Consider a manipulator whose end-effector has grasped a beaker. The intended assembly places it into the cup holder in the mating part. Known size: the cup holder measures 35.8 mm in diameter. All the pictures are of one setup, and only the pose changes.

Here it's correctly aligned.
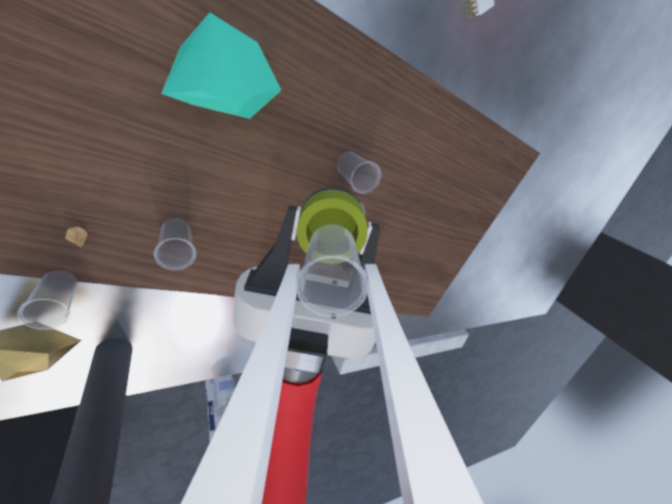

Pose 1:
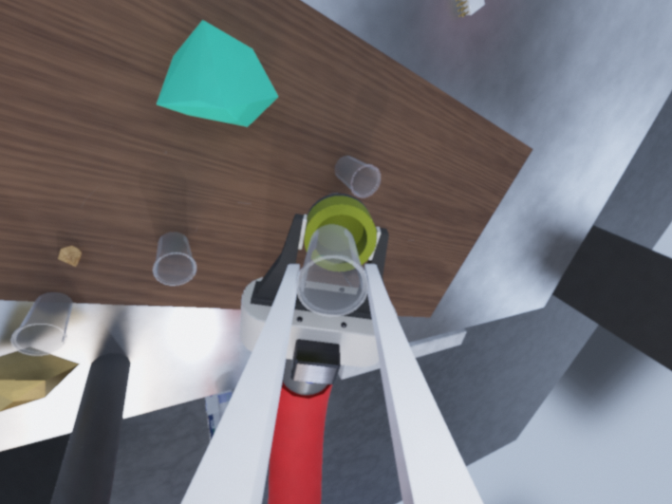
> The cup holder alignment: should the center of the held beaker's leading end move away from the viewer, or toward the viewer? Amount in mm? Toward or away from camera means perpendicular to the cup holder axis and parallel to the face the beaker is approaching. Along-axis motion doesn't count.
2.7 mm away
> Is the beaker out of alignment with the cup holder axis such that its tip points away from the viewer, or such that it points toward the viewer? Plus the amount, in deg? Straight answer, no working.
0.4 degrees toward
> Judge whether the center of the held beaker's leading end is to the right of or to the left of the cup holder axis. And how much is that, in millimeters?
5.9 mm left
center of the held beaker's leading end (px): (332, 245)
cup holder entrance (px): (340, 239)
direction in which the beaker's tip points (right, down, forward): [0.00, -0.43, 0.91]

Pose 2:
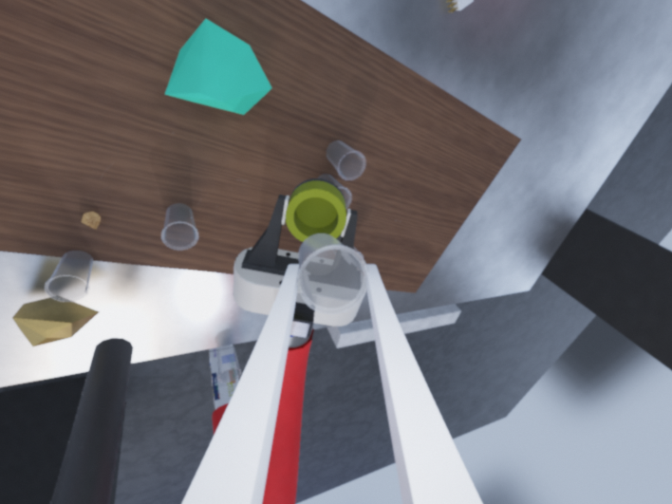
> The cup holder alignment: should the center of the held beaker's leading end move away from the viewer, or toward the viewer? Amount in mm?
2.0 mm away
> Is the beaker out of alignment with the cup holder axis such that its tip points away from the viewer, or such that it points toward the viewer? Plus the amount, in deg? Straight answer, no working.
16.9 degrees away
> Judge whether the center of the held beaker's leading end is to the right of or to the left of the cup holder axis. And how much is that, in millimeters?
5.4 mm right
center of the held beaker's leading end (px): (320, 255)
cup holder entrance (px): (316, 218)
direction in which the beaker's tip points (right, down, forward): [-0.17, -0.22, 0.96]

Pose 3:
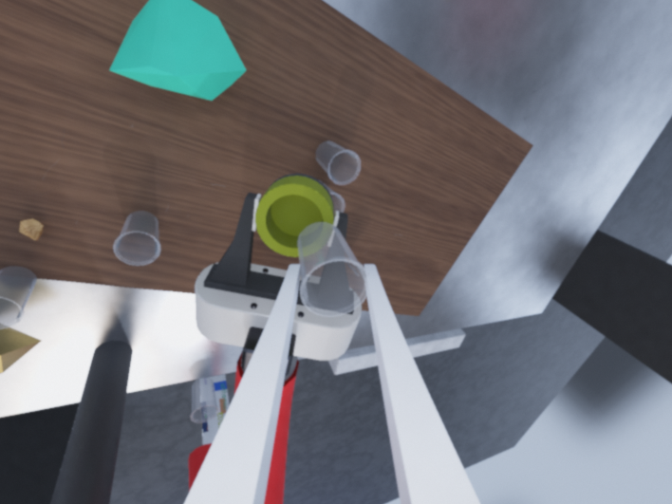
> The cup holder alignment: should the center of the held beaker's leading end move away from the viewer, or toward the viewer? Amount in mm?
8.2 mm toward
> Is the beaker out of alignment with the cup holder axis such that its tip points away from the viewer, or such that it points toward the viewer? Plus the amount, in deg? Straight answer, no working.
2.2 degrees toward
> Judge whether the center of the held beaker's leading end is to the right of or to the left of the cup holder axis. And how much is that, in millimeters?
17.8 mm right
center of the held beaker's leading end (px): (320, 242)
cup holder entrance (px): (294, 222)
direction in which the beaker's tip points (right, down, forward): [-0.20, -0.48, 0.85]

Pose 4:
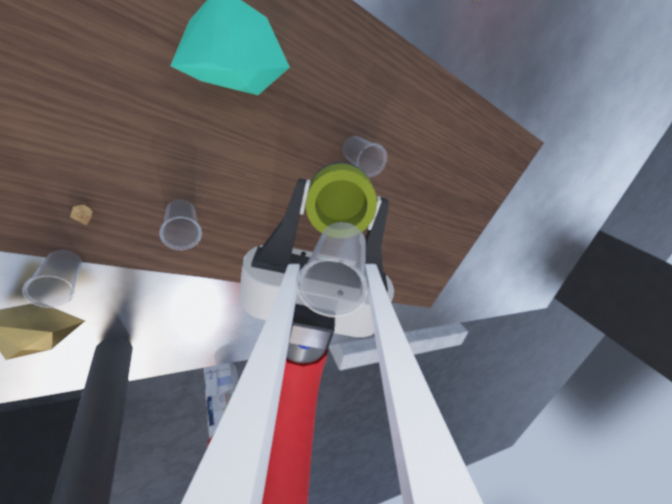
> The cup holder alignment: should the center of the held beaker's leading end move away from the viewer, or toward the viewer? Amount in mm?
14.8 mm toward
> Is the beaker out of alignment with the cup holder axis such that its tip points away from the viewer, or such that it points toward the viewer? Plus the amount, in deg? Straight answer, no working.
3.0 degrees toward
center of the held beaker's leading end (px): (342, 242)
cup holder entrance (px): (341, 205)
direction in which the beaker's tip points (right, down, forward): [0.15, -0.48, 0.87]

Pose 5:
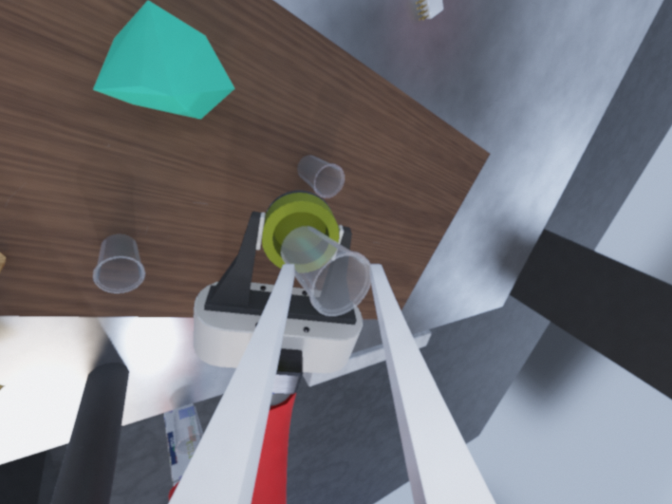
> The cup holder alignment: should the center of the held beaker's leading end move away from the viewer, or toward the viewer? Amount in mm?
3.5 mm toward
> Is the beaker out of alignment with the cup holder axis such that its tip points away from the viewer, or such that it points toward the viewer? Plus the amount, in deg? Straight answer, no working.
3.8 degrees toward
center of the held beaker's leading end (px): (302, 247)
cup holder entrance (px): (301, 239)
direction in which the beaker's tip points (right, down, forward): [-0.50, -0.38, 0.78]

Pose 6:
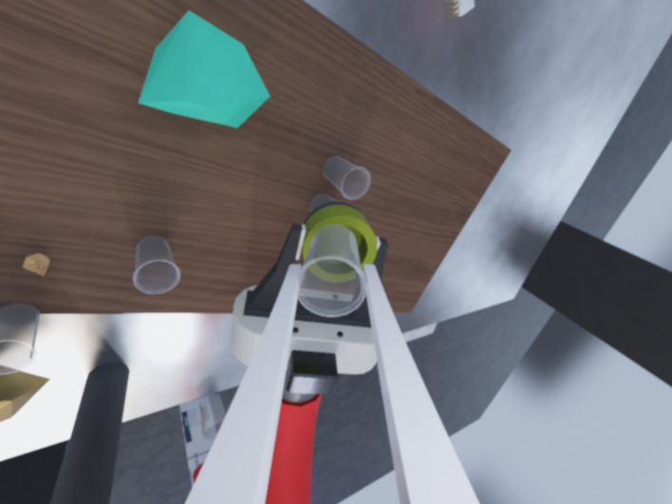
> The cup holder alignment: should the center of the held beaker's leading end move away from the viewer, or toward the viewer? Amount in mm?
7.7 mm away
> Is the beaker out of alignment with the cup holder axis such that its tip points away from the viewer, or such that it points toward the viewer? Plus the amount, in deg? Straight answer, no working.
2.9 degrees away
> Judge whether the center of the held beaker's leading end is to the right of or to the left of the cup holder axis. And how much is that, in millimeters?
2.7 mm left
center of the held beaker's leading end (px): (334, 244)
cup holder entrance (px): (340, 251)
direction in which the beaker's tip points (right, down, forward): [0.04, -0.44, 0.90]
